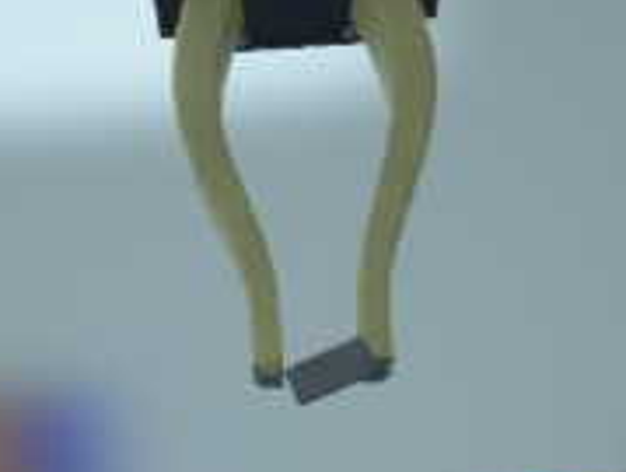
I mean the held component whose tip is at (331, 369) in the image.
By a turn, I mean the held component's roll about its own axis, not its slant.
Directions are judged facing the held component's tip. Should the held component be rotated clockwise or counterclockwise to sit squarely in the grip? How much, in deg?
Clockwise, 19.7°
